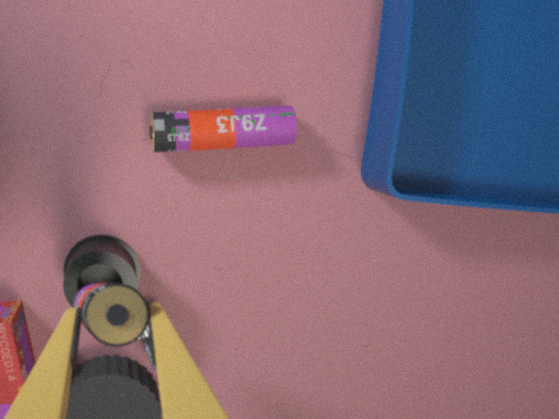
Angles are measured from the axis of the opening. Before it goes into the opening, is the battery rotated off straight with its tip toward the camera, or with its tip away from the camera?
It's rotated with its tip away from the camera.
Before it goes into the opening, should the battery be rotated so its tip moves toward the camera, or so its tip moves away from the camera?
It should be rotated so its tip moves toward the camera.
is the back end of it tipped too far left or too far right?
right
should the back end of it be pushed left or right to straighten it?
left
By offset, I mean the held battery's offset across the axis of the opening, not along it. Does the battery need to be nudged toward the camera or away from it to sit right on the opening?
Away from it
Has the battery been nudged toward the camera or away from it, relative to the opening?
Toward it
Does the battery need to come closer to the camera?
No.
